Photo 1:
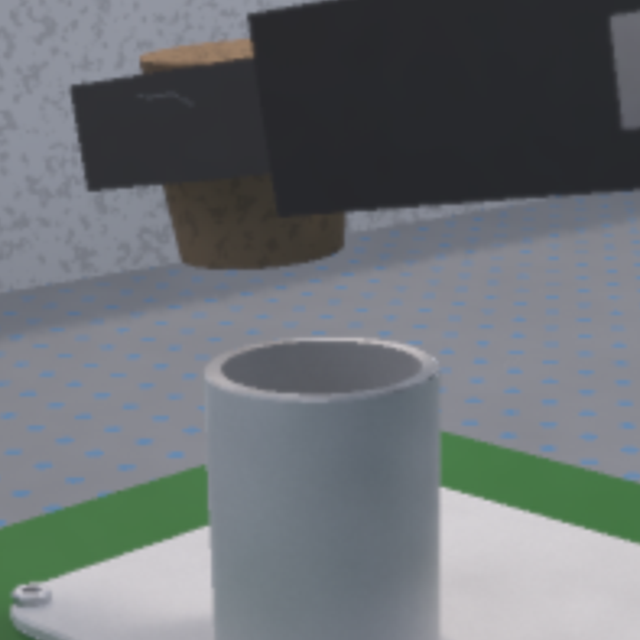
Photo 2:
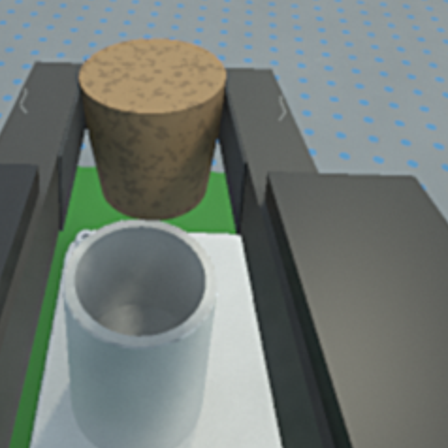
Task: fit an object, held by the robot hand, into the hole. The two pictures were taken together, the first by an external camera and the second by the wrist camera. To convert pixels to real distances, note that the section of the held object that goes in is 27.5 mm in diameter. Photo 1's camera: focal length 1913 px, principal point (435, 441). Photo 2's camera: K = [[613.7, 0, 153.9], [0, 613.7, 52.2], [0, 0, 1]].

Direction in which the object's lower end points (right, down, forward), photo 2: [0.01, 0.88, 0.48]
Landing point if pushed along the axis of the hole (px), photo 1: (265, 346)
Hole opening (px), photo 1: (321, 366)
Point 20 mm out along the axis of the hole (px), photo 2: (142, 209)
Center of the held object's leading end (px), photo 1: (262, 251)
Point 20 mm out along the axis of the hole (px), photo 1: (318, 226)
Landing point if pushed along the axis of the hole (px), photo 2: (152, 227)

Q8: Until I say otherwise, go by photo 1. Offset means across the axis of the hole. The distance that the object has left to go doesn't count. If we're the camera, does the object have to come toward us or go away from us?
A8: toward us
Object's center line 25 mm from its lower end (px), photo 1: (246, 76)
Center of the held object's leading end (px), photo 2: (154, 182)
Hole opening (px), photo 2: (140, 276)

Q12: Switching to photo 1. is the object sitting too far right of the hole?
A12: no

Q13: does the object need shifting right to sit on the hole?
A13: yes

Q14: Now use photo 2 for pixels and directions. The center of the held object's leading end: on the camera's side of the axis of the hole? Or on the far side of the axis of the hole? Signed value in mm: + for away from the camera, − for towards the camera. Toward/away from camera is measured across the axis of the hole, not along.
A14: +13.8

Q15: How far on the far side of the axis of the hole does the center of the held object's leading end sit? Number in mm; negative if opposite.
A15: +13.8
